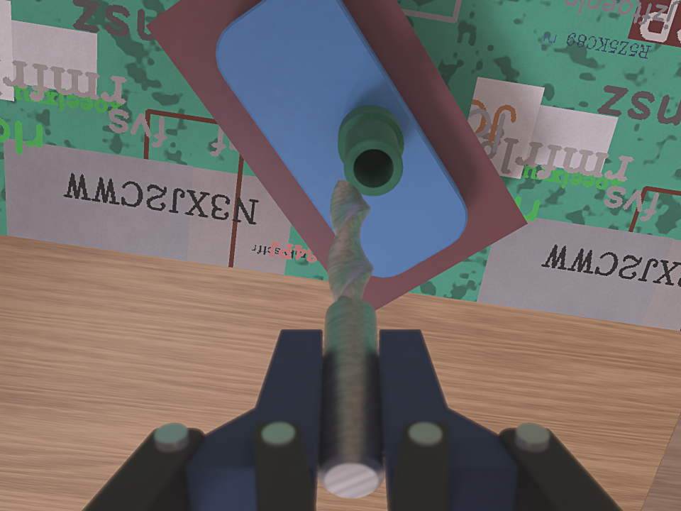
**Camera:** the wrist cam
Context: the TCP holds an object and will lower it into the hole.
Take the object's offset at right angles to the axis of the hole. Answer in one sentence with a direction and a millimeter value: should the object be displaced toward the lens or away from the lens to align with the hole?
It should be displaced 4.2 mm toward the lens.

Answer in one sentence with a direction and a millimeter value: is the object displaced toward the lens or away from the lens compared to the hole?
It is displaced 4.2 mm away from the lens.

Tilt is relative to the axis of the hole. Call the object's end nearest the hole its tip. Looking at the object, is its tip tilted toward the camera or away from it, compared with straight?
toward

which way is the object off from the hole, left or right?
left
